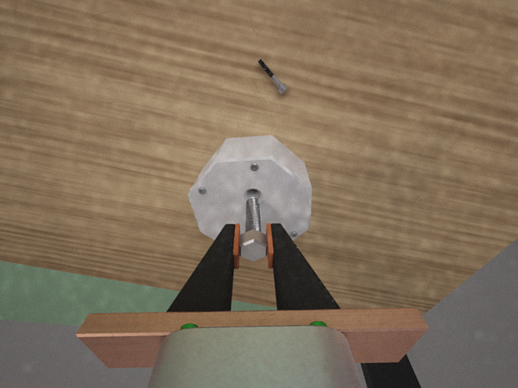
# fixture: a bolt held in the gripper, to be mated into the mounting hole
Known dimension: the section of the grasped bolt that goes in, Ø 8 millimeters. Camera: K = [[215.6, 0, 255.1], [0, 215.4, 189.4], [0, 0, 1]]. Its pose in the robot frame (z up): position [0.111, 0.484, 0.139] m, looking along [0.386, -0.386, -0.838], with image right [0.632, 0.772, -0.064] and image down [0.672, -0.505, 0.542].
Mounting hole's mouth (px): (253, 196)
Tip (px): (252, 202)
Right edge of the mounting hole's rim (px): (260, 197)
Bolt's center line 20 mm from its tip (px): (253, 226)
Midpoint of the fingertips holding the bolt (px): (253, 230)
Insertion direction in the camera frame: [0.06, -0.54, 0.84]
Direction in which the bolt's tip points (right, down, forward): [-0.02, -0.55, 0.84]
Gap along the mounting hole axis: 3 mm
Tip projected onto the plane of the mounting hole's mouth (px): (253, 199)
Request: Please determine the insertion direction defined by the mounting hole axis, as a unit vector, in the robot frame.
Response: [0.00, 0.00, -1.00]
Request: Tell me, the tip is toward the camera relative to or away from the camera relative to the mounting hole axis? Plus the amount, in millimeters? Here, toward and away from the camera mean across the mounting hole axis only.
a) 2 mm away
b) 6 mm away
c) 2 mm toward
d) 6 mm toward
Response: a
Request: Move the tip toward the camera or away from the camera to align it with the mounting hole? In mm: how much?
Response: 2 mm toward
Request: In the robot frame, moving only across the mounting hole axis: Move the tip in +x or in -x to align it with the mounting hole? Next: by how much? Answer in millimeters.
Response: 2 mm -x
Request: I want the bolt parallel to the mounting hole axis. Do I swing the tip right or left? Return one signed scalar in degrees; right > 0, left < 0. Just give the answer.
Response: +4.7
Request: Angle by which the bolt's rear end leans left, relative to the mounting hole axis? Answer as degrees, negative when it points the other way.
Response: -4.7
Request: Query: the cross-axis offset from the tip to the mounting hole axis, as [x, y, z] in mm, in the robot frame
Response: [-1.6, 1.4, 0.0]
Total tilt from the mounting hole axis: 4.7°
